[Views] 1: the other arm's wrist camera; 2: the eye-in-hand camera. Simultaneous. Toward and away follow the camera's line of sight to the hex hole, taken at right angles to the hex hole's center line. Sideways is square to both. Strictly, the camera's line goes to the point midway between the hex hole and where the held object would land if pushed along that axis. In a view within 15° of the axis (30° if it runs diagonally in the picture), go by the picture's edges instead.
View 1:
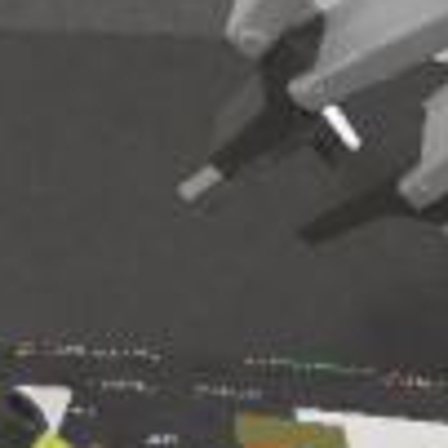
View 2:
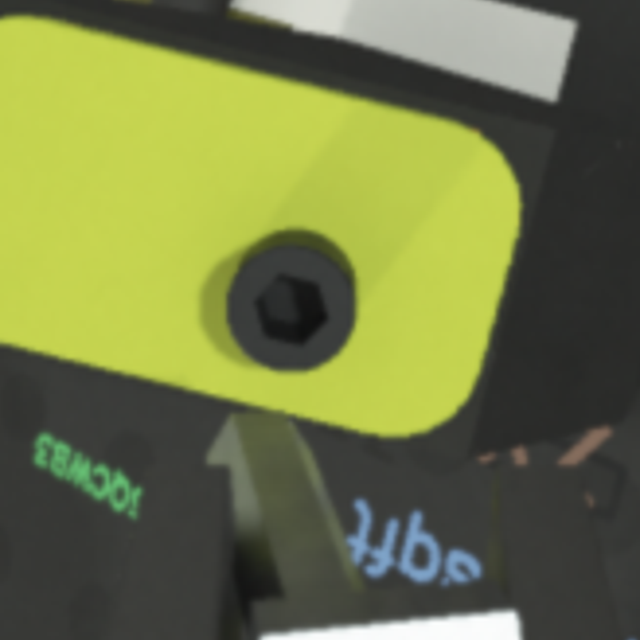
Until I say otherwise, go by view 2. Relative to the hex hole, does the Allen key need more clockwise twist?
Yes.
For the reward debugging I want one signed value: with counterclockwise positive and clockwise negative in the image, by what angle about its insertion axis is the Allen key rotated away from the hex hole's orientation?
14.3°
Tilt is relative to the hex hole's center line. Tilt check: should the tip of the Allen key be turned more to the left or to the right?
right
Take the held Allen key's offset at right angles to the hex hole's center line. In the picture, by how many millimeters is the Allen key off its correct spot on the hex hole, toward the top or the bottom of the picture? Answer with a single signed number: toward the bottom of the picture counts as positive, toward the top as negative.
-2 mm
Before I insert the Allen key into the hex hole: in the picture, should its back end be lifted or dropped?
Lifted
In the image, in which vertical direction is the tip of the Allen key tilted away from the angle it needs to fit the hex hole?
Up
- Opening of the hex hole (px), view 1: [21, 406]
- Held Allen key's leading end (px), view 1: [190, 203]
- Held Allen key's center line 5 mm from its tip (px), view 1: [208, 189]
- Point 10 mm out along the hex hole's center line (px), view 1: [47, 375]
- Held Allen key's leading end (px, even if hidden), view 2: [257, 452]
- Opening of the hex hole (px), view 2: [291, 310]
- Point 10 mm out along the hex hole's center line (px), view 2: [287, 330]
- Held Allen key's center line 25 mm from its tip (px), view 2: [306, 607]
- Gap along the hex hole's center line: 60 mm
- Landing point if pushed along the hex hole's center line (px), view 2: [291, 290]
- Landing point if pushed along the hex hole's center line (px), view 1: [21, 401]
